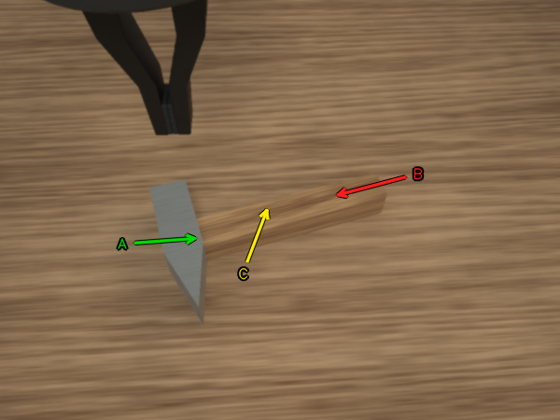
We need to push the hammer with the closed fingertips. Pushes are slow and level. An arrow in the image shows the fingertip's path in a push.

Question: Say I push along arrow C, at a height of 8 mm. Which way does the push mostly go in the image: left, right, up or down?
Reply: up

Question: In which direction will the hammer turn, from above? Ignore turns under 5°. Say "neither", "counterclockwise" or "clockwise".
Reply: counterclockwise
